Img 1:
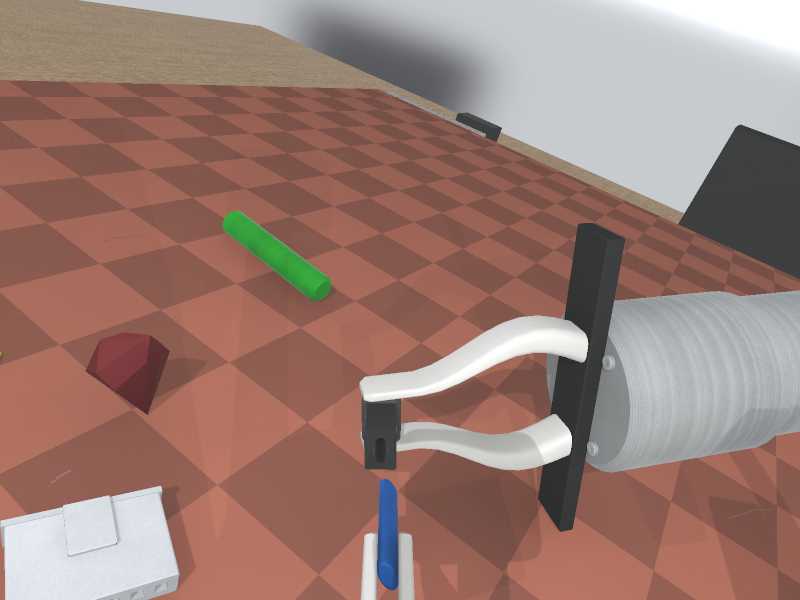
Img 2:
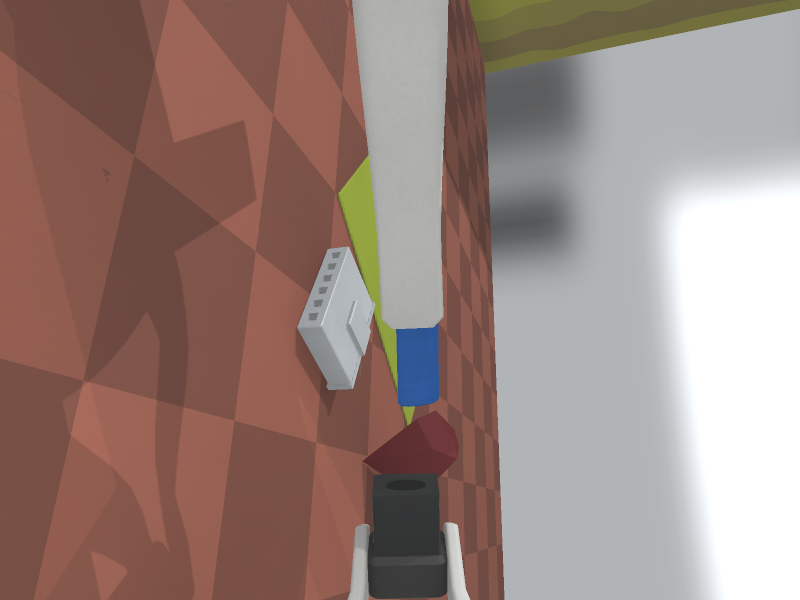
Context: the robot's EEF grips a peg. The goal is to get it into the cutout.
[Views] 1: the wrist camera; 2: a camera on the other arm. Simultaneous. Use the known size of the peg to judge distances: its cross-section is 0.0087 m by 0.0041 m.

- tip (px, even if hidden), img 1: [388, 490]
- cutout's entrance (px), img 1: [380, 450]
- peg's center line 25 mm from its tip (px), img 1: [387, 571]
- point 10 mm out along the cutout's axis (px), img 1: [379, 473]
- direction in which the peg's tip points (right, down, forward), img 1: [-0.01, -0.40, 0.92]
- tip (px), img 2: [418, 402]
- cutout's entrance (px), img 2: [405, 485]
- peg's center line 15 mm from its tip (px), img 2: [417, 331]
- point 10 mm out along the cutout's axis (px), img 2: [404, 442]
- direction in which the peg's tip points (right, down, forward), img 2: [0.02, 0.98, 0.21]
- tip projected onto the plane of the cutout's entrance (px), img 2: [420, 491]
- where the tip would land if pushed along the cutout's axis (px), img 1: [389, 441]

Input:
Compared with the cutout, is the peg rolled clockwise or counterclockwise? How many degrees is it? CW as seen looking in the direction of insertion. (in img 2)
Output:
counterclockwise, 18 deg

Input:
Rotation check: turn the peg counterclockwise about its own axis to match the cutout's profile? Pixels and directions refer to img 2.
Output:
no

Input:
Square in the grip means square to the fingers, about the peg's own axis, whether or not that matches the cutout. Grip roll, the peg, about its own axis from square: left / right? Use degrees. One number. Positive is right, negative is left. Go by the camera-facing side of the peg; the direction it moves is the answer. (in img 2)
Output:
18

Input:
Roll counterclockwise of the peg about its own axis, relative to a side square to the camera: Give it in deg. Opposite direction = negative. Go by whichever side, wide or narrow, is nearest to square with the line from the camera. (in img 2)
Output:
19

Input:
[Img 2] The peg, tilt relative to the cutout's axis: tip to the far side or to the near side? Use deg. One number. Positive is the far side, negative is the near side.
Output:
0

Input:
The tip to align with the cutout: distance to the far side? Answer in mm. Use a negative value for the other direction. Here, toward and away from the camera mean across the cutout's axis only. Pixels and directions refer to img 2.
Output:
2.4

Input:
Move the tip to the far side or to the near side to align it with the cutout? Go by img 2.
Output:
far side
